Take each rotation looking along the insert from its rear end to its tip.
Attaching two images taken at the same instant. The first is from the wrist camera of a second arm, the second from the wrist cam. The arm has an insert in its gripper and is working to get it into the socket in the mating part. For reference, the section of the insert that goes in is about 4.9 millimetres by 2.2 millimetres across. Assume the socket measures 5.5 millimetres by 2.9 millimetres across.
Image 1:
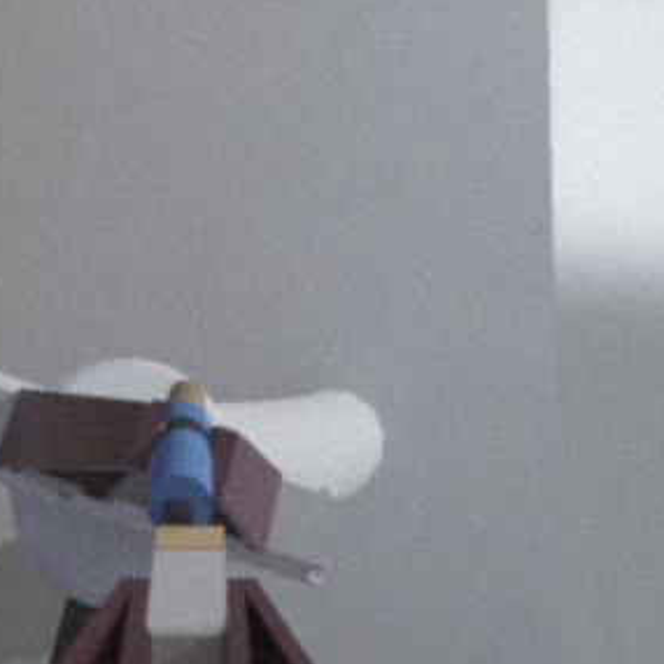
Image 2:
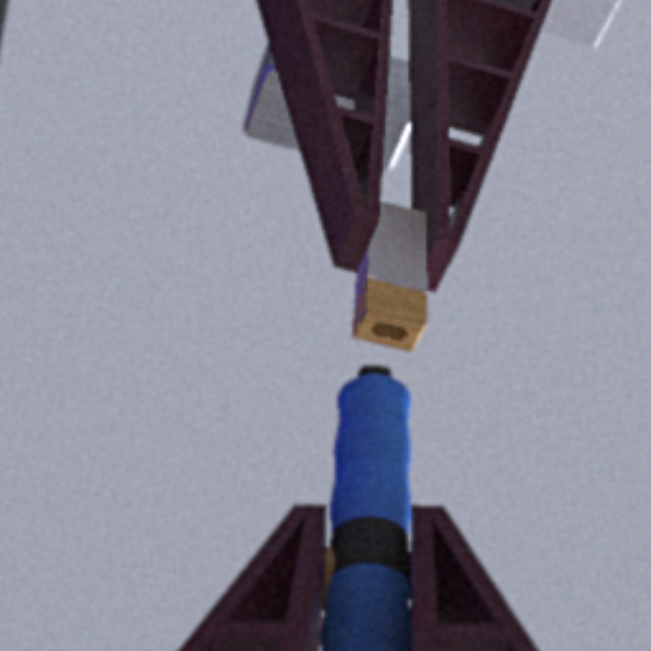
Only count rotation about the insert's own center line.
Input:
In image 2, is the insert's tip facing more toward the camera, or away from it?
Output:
Away
